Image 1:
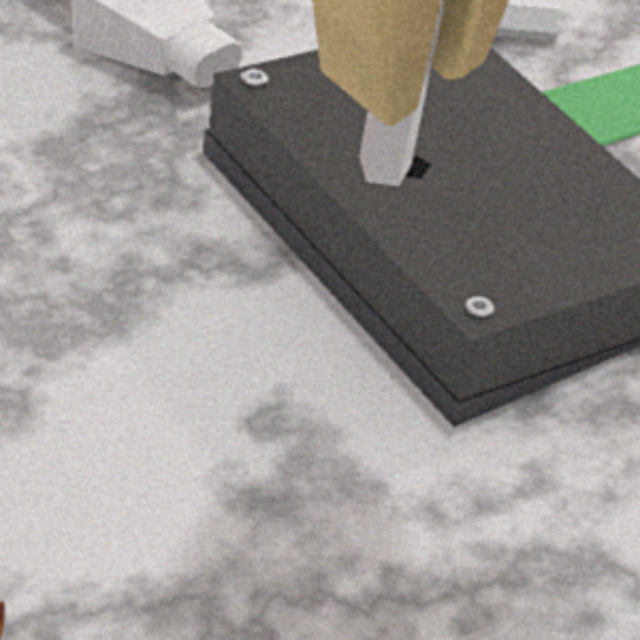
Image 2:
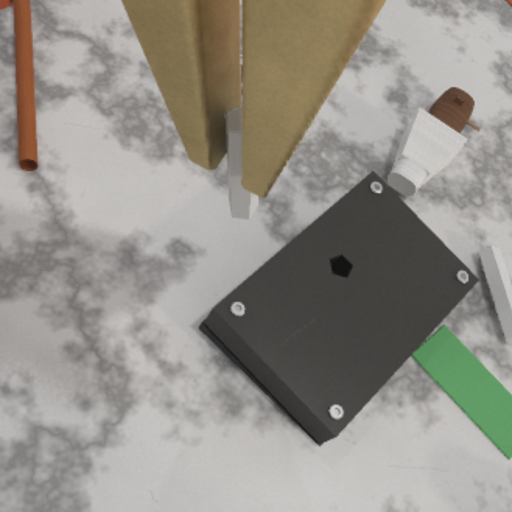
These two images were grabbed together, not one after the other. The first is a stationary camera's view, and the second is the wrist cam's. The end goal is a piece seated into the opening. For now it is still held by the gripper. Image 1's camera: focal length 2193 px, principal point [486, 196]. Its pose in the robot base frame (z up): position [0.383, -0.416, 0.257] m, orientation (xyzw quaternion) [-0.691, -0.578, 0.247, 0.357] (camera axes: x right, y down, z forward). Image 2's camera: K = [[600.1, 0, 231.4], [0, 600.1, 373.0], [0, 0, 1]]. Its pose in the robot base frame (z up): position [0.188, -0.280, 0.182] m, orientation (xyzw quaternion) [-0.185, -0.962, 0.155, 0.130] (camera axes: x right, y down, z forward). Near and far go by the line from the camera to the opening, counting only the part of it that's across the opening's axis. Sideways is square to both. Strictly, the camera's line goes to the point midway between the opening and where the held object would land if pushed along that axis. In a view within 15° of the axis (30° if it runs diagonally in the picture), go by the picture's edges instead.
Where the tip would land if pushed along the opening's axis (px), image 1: [363, 308]

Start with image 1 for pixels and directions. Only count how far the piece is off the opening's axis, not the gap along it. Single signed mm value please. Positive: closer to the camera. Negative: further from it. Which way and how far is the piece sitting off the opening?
42
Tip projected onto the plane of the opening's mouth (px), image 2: [218, 255]
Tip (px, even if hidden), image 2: [242, 208]
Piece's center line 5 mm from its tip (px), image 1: [388, 148]

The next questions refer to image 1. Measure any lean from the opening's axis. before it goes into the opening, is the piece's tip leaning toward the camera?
no
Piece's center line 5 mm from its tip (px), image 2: [242, 199]
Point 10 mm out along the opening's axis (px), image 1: [414, 119]

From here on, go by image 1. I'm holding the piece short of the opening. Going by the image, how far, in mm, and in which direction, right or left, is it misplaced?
4 mm, left

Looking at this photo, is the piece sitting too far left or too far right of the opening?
It's sitting too far left.
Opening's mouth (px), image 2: [341, 266]

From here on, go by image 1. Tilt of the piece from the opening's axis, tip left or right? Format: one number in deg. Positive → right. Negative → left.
-2
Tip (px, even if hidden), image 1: [384, 168]
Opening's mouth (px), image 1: [407, 165]
